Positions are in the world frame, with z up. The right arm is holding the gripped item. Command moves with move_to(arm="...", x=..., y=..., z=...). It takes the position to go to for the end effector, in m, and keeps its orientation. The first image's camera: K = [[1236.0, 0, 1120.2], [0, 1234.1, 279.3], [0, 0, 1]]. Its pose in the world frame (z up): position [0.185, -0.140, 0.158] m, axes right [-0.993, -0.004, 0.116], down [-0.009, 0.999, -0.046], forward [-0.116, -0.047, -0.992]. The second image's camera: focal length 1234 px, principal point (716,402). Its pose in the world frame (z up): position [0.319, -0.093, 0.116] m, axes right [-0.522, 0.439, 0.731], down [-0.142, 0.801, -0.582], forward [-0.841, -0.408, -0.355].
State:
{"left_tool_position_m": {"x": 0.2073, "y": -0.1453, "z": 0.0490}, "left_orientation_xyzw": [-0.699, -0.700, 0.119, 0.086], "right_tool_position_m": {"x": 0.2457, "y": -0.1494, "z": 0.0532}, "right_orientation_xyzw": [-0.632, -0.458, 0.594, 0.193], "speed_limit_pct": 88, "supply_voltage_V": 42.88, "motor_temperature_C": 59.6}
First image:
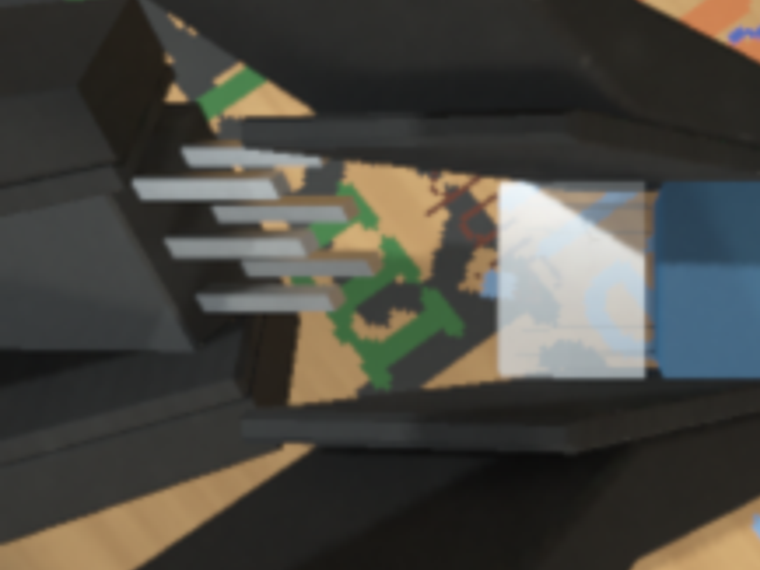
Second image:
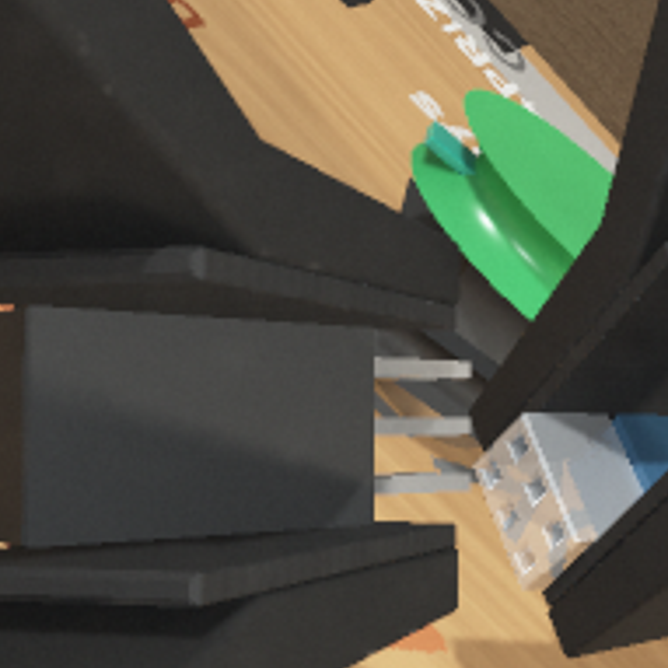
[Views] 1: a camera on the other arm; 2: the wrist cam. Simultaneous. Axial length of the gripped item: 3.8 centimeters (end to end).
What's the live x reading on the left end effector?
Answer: 0.2073 m

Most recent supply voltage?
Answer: 42.88 V
